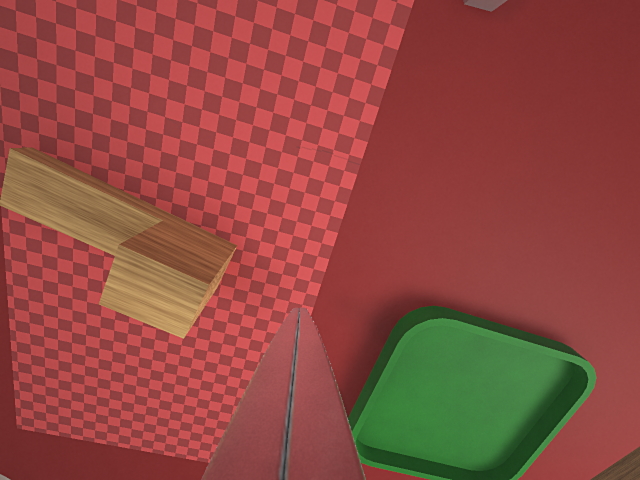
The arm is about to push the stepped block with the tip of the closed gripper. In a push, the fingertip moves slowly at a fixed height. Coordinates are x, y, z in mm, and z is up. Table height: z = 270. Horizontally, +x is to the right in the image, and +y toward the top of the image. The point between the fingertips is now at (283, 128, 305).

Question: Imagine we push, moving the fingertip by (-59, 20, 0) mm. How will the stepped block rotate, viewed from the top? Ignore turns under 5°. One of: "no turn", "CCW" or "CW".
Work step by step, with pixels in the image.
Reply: The push goes from (300, 311) to (189, 279).
In the image, it goes mostly left.
The center of mass is at (148, 250). Projected to the push's height, it's at (132, 261).
The push's line passes through the center of mass.
Pushing left, through the center of mass, slides it with almost no turn.
Answer: no turn
